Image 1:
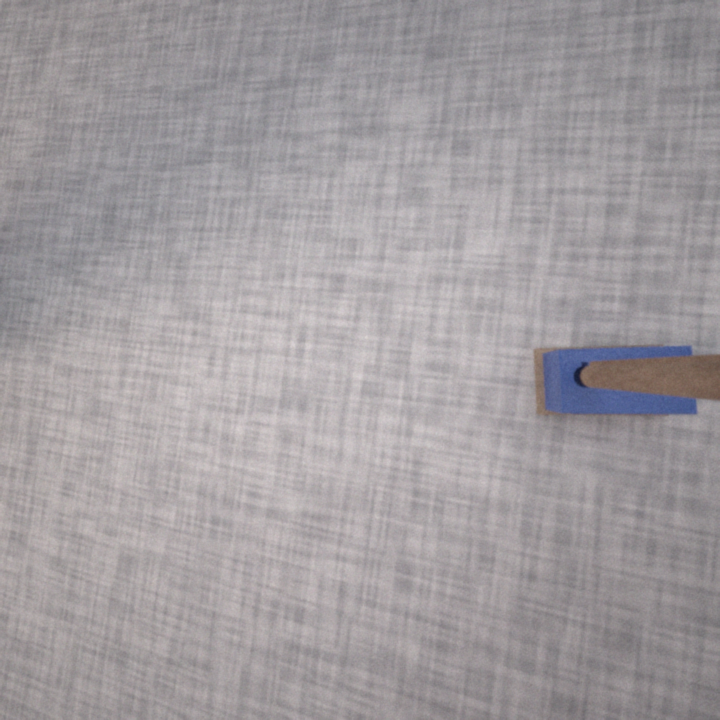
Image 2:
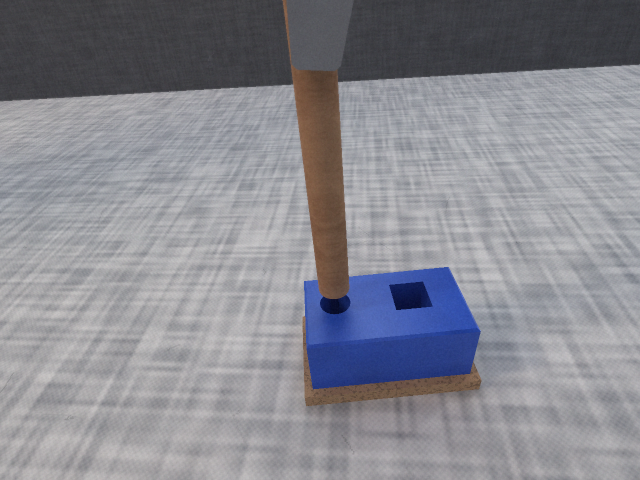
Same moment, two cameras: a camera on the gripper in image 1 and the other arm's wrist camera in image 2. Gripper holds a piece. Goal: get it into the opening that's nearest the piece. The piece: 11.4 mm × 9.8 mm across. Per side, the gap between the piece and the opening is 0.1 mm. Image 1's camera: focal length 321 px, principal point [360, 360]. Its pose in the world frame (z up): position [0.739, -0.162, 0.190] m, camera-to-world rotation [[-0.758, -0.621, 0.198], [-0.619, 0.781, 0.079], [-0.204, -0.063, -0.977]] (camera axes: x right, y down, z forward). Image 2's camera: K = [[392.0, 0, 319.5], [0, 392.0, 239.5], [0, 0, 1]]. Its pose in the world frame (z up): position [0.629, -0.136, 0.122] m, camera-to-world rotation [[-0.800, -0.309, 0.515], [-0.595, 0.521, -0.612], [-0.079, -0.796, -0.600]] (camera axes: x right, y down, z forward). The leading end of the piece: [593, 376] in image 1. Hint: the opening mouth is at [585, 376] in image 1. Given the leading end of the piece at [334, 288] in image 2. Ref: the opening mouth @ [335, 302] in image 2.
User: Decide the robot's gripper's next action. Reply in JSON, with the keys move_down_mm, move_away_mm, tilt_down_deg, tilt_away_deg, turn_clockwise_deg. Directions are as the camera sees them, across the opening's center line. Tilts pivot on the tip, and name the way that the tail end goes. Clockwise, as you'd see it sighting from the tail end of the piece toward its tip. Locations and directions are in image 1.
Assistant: {"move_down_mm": 0.0, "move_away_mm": 0.0, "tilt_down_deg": -2, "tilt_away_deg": 1, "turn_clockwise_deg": -1}
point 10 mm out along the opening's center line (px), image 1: [597, 376]
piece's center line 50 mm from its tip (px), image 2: [321, 143]
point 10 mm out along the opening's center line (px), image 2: [333, 280]
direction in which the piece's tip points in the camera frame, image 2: [0.09, 0.78, 0.62]
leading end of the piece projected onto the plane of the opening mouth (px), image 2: [335, 302]
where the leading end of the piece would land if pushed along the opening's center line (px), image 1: [585, 376]
